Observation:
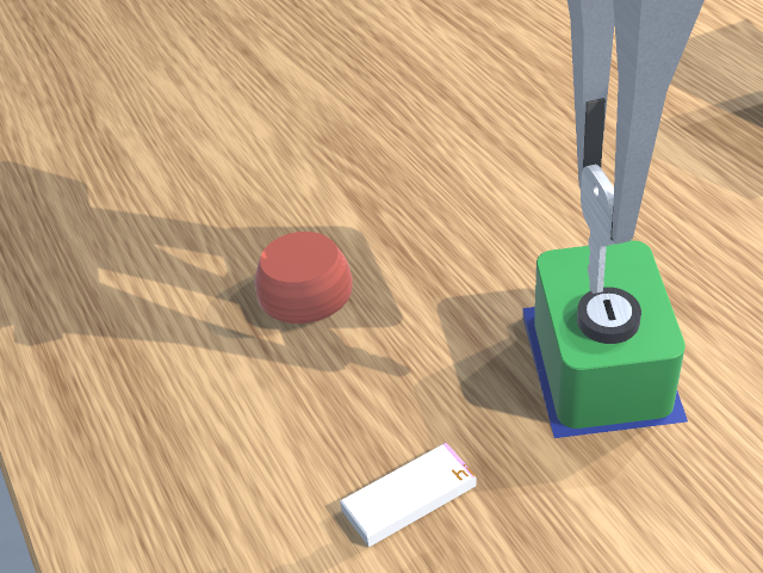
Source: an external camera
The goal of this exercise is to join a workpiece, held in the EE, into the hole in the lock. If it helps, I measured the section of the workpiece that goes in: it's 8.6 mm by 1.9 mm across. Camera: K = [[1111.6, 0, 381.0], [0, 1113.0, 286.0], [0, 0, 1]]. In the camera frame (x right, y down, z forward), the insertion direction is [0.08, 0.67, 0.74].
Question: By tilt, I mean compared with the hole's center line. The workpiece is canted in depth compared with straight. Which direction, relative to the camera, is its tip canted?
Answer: Toward the camera

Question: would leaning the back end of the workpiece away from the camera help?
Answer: no

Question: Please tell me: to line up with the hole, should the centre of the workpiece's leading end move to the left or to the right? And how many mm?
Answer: Right, 5 mm

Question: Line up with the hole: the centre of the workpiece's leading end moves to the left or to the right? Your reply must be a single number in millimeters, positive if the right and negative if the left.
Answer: 5

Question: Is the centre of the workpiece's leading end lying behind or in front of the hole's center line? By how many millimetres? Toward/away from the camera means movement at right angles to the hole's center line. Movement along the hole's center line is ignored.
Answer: In front, 14 mm
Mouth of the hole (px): (609, 310)
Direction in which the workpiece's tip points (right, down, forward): [0.08, 0.73, 0.68]
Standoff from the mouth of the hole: 24 mm
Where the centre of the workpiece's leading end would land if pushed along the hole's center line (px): (589, 340)
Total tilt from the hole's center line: 4.6°
